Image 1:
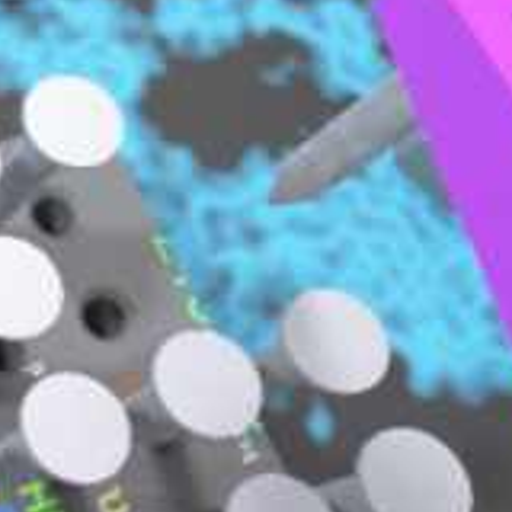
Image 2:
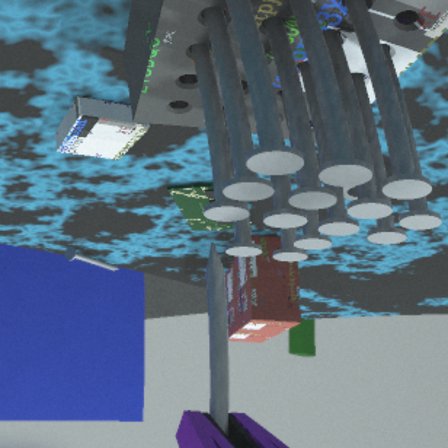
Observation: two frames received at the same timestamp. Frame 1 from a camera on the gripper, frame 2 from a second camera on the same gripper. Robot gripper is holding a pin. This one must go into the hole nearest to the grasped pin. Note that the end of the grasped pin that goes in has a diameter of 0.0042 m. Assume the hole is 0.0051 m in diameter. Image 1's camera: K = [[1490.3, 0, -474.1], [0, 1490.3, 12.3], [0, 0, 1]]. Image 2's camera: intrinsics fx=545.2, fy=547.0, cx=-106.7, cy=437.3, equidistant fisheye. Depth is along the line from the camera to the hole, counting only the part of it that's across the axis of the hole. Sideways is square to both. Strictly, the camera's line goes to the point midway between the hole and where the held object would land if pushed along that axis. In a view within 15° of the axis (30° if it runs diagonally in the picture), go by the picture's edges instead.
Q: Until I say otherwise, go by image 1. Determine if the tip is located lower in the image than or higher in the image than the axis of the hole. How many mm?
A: 0.4 mm lower

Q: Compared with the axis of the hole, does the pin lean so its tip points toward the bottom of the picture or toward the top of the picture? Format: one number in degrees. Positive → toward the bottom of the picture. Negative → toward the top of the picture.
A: 0

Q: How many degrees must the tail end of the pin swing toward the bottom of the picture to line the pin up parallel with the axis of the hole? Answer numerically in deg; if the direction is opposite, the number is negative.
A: 0

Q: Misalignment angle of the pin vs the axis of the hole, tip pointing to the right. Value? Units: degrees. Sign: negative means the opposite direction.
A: +2

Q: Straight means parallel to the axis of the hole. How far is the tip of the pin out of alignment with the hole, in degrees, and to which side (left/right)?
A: 2 degrees, right
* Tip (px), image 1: (269, 203)
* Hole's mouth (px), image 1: (107, 315)
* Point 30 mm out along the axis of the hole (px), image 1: (226, 232)
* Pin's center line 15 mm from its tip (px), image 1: (352, 141)
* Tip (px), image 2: (212, 242)
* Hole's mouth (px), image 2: (189, 81)
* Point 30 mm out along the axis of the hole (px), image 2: (206, 200)
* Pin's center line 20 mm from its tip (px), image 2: (218, 337)
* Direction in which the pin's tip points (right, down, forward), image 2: [-0.02, -1.00, -0.09]
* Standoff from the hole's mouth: 39.4 mm
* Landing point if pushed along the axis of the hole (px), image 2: (192, 81)
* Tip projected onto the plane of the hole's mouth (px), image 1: (103, 319)
